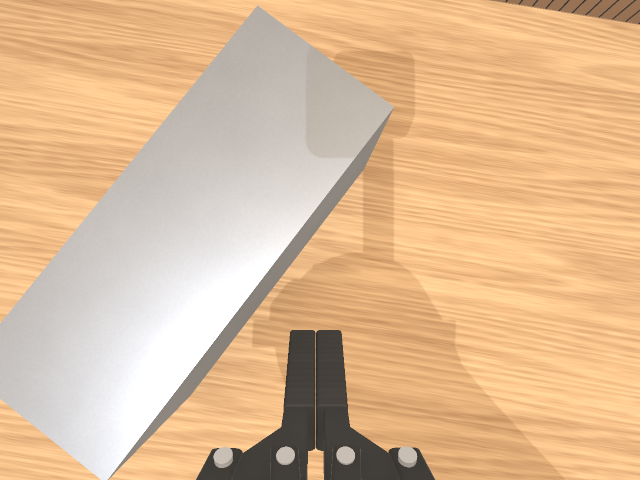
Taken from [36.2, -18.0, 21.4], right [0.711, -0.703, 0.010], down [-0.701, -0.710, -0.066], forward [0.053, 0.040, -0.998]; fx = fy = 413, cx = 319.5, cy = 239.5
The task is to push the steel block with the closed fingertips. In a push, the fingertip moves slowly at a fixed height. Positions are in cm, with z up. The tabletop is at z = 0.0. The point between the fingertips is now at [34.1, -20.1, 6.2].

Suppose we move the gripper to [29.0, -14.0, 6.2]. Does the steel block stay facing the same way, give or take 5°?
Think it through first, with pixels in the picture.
The push goes from [315, 350] to [96, 328].
In the picture, it goes mostly left.
The center of mass is at [216, 242]. Projected to the push's height, it's at [204, 239].
The push's line passes below the center of mass.
Pushing left, below the center of mass, turns it clockwise.
Answer: No
